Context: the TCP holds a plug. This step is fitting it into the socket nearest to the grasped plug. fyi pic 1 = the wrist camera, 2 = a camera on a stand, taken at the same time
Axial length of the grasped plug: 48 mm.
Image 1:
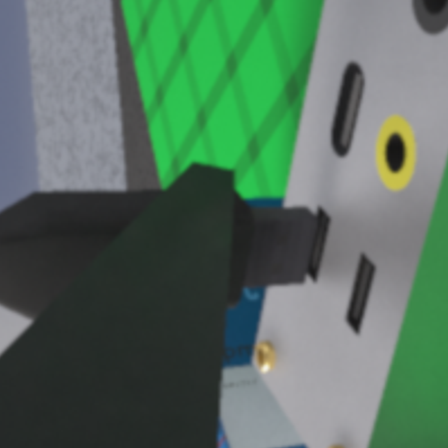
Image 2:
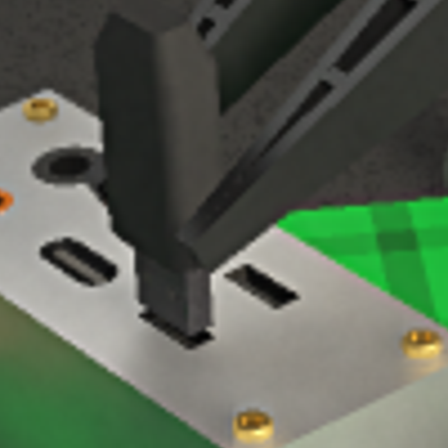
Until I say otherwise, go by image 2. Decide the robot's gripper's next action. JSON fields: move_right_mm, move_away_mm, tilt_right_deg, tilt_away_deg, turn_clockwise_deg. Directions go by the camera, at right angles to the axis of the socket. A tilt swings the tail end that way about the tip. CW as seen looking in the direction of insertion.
{"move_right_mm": -0.1, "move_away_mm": 0.0, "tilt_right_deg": 0, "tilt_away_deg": 0, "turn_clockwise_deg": 0}

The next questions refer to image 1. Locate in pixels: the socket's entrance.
(317, 244)

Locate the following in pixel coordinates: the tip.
(306, 245)

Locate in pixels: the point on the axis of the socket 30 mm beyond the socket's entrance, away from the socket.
(133, 253)

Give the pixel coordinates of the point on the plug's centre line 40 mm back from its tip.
(48, 257)

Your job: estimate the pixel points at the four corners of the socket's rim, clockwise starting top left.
(318, 203), (331, 217), (316, 285), (303, 270)

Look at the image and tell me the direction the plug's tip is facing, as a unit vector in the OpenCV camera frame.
[0.86, -0.05, 0.51]

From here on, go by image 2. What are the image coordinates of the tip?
(175, 314)

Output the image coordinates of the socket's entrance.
(176, 326)

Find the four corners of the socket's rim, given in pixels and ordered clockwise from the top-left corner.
(136, 314), (163, 302), (216, 337), (189, 350)

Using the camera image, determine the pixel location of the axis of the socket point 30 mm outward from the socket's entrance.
(161, 141)

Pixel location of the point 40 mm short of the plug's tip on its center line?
(154, 64)

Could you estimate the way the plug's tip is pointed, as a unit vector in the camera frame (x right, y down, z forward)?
[0.13, 0.86, 0.50]

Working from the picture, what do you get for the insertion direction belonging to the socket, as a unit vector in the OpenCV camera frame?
[0.13, 0.86, 0.50]

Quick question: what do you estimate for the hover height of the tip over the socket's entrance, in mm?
1.9 mm

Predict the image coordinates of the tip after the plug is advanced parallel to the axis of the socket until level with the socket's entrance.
(176, 325)

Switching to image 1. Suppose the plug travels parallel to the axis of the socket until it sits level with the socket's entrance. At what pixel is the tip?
(317, 244)
